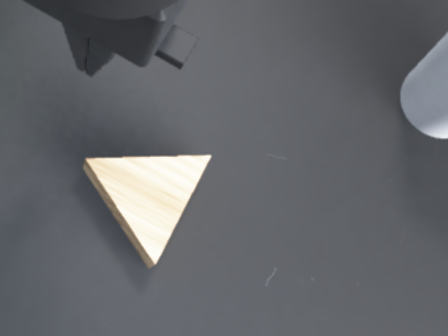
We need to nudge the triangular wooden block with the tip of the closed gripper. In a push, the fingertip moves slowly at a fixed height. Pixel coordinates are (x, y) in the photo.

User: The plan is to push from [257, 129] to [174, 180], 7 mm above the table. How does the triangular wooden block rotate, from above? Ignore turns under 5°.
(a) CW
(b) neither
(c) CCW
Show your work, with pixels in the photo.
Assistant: In the photo, it goes mostly left.
The center of mass is at [147, 196].
The push's line passes through the center of mass.
Pushing left, through the center of mass, slides it with almost no turn.
Answer: b
